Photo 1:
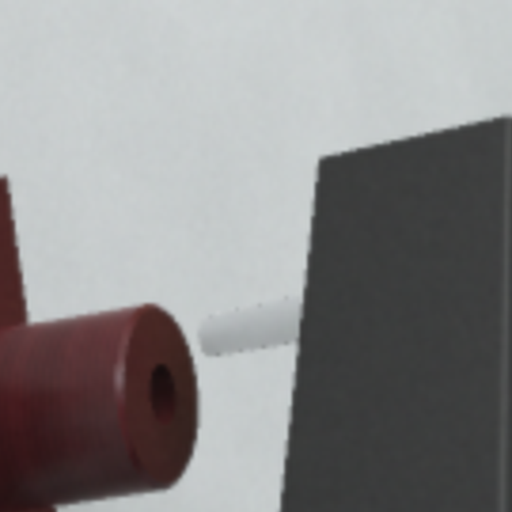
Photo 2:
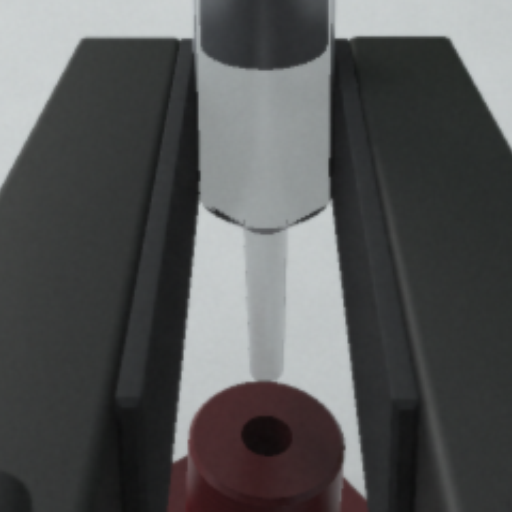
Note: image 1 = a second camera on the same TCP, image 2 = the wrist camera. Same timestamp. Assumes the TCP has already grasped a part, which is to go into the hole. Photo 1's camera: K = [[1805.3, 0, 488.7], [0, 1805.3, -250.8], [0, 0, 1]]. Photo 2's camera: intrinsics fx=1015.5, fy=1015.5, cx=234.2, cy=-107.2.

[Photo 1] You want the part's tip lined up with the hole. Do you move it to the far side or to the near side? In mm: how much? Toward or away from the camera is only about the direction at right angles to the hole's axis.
Near side, 1.8 mm
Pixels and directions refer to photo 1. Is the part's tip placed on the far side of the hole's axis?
Yes
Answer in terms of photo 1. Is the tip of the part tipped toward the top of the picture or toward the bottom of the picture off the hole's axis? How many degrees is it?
Down, 2 degrees
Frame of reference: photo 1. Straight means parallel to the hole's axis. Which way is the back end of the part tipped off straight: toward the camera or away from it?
The back end is tipped toward the camera.
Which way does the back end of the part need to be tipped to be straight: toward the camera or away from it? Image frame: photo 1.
The back end needs to be tipped away from the camera.
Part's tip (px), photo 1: [207, 337]
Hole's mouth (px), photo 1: [162, 394]
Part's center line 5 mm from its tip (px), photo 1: [269, 324]
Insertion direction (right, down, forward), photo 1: [-0.95, 0.22, 0.22]
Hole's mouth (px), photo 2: [266, 435]
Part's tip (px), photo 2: [266, 369]
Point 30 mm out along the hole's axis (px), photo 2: [287, 101]
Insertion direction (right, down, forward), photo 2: [-0.04, 0.96, 0.28]
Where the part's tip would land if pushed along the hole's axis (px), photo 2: [264, 399]
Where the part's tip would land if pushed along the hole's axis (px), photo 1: [168, 343]
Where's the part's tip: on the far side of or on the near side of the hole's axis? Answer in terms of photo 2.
Far side
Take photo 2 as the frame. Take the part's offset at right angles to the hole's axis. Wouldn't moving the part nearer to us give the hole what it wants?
Yes
